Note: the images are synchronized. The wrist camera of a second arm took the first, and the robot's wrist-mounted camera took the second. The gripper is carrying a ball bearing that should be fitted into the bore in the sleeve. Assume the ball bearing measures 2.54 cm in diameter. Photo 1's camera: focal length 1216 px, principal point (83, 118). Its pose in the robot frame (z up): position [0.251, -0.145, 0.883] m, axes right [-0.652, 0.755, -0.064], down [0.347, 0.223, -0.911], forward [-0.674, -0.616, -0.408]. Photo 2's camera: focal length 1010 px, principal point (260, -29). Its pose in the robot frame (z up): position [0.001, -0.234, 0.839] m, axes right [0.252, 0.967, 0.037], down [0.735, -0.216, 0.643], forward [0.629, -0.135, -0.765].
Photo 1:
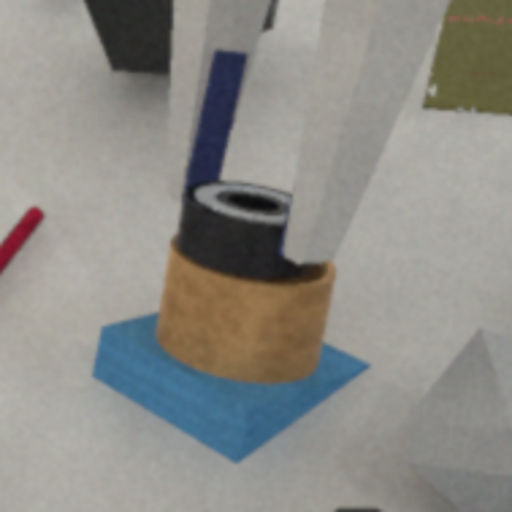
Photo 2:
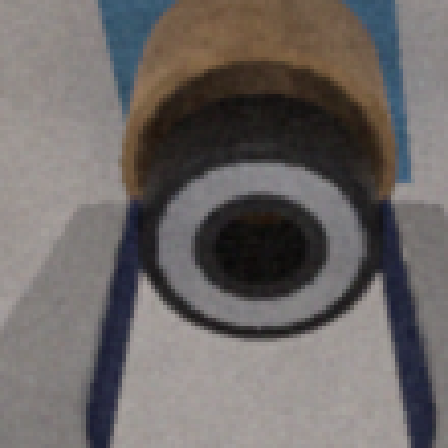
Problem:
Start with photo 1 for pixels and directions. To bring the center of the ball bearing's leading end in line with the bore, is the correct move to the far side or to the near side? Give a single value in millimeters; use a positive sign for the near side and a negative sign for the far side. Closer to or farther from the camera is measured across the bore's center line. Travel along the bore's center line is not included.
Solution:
-1.8

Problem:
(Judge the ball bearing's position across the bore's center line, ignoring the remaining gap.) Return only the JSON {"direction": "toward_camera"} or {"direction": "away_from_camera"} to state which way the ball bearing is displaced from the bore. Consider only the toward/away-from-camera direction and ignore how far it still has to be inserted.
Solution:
{"direction": "toward_camera"}

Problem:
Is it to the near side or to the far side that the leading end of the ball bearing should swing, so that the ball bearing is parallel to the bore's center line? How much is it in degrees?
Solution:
0°

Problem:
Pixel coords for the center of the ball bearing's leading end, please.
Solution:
(244, 252)

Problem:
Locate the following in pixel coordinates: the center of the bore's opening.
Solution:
(253, 254)

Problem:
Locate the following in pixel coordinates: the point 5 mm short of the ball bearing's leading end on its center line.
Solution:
(248, 227)

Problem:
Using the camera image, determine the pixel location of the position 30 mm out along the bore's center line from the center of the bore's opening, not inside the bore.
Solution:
(281, 99)

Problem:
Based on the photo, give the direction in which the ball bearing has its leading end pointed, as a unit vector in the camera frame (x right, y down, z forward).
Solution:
[-0.14, 0.96, 0.23]

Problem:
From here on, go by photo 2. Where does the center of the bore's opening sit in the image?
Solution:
(259, 168)

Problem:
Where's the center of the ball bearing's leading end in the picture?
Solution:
(260, 190)

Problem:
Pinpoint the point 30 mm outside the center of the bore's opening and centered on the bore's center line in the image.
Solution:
(259, 379)

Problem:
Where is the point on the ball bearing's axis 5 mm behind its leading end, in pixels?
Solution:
(260, 218)

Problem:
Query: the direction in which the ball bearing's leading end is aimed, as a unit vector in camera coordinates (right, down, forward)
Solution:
[0.00, -0.42, 0.91]

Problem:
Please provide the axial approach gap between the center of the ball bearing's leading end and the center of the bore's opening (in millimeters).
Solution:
0.7 mm

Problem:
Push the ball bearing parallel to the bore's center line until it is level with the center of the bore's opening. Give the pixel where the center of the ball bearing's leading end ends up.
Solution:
(260, 186)

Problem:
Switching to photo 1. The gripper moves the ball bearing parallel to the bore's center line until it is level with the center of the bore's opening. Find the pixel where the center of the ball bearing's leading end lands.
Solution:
(243, 256)
